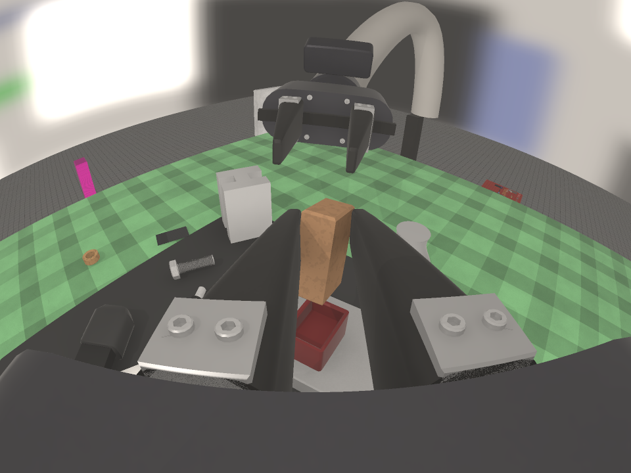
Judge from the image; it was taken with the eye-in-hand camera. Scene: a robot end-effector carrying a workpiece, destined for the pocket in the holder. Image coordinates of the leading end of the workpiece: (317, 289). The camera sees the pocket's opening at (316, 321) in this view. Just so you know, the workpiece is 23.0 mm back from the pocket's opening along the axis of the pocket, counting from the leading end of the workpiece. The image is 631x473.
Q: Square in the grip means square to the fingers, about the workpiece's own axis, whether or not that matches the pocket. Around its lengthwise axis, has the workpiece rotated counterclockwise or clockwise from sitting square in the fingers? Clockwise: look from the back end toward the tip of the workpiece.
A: clockwise
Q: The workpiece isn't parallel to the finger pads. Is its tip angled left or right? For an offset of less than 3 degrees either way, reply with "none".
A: left
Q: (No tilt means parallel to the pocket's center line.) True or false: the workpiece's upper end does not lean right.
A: false
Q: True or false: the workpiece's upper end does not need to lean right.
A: true
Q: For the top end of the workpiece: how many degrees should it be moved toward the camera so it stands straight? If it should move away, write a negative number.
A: +11°
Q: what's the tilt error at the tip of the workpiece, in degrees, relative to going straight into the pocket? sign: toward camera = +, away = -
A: +11°
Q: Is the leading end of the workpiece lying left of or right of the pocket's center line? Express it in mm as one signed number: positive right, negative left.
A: -0.2
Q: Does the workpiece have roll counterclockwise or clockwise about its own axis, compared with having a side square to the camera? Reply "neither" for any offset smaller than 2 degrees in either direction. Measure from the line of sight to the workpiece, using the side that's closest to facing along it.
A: clockwise
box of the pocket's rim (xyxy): [286, 298, 344, 347]
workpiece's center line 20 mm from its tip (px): (323, 250)
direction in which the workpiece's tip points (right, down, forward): [-0.12, 0.90, 0.41]
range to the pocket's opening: 15.4 cm
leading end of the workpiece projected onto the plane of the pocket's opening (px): (315, 321)
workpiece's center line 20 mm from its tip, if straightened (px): (320, 255)
